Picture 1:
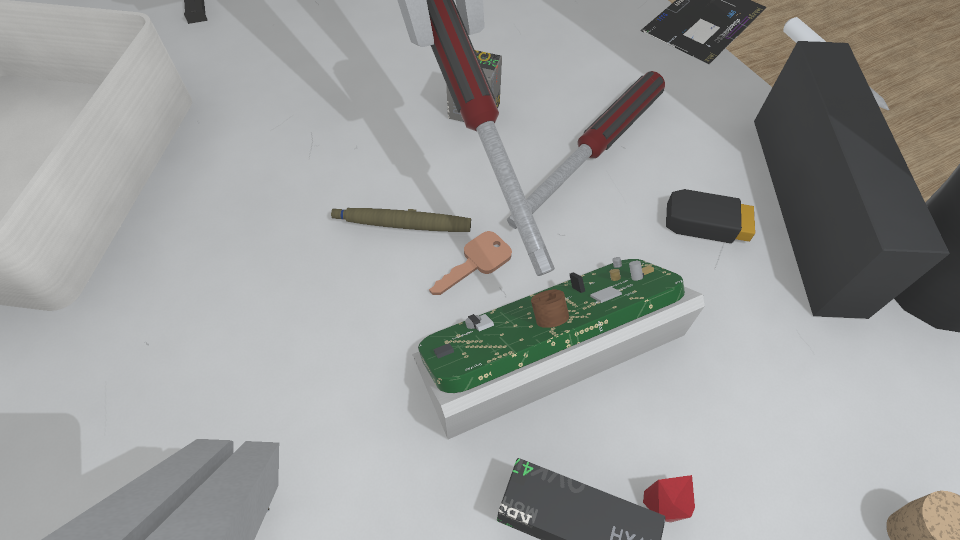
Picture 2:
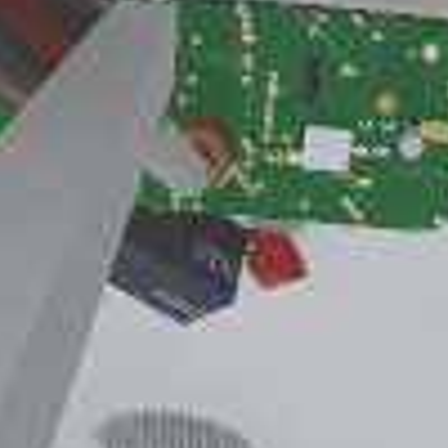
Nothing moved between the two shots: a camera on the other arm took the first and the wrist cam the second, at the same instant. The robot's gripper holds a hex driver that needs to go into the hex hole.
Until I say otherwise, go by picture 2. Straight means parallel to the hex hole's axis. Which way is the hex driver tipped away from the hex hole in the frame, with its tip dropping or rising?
dropping

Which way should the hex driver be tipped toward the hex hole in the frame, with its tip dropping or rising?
rising
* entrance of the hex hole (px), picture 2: [195, 161]
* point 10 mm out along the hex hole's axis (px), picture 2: [183, 177]
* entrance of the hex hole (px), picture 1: [547, 297]
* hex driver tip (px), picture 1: [546, 273]
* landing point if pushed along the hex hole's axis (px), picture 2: [204, 161]
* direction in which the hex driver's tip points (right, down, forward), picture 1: [0.37, 0.92, -0.11]
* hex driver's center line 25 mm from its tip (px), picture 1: [523, 218]
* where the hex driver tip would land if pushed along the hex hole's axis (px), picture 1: [551, 295]

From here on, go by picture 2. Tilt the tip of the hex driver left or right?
Right

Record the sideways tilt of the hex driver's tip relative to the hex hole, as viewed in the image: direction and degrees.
Left, 3°
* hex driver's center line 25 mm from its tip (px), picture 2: [172, 158]
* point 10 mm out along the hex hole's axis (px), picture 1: [542, 275]

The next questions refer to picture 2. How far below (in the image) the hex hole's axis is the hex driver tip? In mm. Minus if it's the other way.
0

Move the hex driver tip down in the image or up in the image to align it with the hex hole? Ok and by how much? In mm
0 mm
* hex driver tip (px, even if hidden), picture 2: [192, 178]

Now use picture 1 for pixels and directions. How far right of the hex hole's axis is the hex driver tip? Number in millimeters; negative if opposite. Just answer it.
2

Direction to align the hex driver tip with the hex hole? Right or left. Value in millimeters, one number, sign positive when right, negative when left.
-2
